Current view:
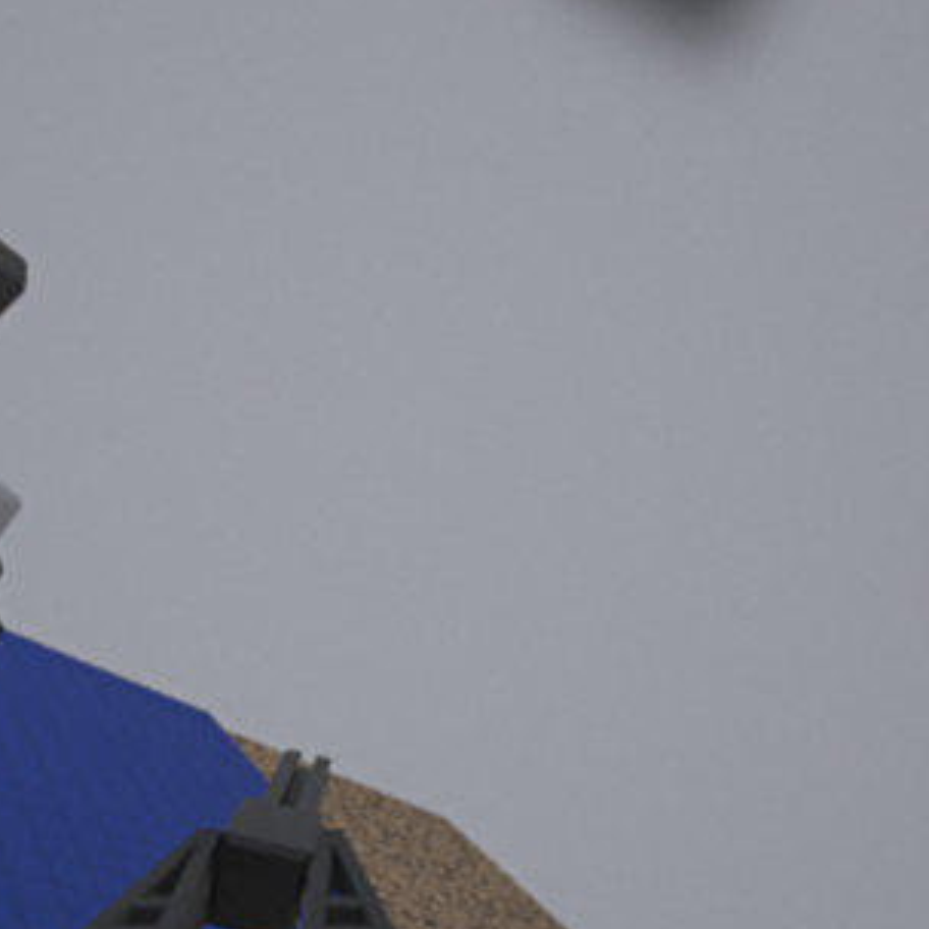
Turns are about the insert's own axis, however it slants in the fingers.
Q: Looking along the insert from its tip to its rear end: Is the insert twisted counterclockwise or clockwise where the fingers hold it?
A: Counterclockwise
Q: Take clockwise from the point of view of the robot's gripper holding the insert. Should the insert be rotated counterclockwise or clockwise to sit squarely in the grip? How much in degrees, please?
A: Counterclockwise, 12 degrees
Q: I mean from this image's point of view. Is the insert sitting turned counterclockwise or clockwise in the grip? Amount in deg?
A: Clockwise, 12 degrees
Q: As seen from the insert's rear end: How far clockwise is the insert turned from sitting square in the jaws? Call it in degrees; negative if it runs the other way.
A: 12
